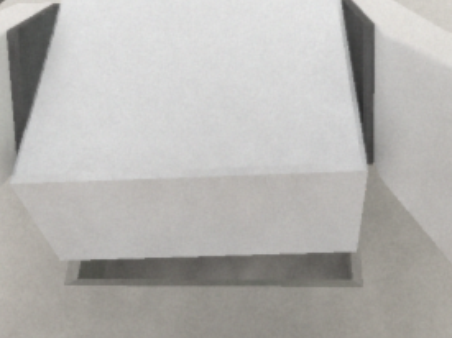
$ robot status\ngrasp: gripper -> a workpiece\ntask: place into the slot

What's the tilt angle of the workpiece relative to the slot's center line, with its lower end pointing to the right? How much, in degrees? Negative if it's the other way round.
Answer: -3
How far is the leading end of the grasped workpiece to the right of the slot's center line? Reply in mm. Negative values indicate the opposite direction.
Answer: -0.4
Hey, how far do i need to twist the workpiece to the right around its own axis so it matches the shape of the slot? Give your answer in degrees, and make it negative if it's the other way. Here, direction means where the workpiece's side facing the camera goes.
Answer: -3
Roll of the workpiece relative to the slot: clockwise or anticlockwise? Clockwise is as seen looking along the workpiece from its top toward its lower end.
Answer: anticlockwise
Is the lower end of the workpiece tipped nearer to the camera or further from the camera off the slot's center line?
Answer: nearer
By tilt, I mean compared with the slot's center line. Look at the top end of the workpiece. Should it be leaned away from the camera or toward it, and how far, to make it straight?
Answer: Toward the camera, 3 degrees
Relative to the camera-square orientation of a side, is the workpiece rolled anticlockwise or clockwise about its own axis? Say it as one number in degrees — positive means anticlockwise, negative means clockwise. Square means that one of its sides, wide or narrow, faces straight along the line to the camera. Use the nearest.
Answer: -11
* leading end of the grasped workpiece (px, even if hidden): [211, 130]
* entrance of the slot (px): [218, 148]
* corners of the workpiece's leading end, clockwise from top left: [108, 43], [323, 32], [350, 248], [67, 257]
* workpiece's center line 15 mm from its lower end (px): [203, 87]
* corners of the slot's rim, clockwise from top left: [119, 52], [334, 45], [352, 277], [74, 275]
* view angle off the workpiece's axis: 33°
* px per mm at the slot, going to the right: 4.6
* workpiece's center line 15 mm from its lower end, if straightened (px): [200, 91]
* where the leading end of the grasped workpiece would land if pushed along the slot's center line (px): [217, 150]
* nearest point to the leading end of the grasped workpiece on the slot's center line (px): [213, 128]
